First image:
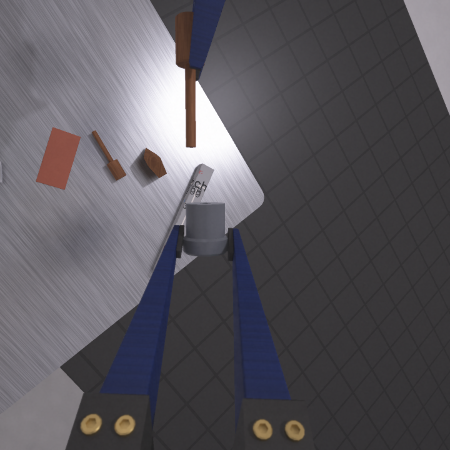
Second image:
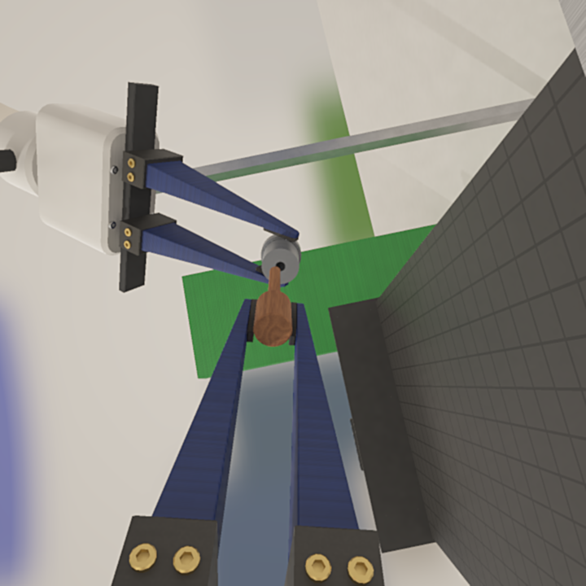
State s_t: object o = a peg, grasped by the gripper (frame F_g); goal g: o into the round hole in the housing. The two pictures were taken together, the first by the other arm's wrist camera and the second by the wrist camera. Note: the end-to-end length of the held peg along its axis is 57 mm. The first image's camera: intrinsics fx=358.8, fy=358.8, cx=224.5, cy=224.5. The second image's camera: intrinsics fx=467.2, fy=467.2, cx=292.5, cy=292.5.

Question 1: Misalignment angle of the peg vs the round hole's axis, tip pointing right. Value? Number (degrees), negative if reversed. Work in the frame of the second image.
-1

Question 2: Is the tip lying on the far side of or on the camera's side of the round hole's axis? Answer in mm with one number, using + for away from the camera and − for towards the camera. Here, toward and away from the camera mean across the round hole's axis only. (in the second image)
-7

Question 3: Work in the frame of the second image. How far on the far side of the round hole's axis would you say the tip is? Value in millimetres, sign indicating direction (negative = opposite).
-7

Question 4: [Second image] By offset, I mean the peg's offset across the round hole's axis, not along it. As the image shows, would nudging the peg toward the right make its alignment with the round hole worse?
No
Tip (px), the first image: [190, 147]
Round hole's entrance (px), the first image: [205, 203]
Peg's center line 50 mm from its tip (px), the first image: [189, 33]
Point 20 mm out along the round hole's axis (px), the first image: [205, 161]
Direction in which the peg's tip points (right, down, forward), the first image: [0.00, 0.99, 0.11]
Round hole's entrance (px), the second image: [280, 266]
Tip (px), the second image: [275, 271]
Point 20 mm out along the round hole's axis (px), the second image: [279, 281]
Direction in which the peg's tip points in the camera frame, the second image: [-0.02, -0.39, 0.92]
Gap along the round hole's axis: 26 mm
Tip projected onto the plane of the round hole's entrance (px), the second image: [276, 253]
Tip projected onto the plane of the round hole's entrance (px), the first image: [191, 203]

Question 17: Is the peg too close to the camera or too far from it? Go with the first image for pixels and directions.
Too close

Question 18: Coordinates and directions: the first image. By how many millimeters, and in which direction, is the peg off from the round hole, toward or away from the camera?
3 mm toward the camera
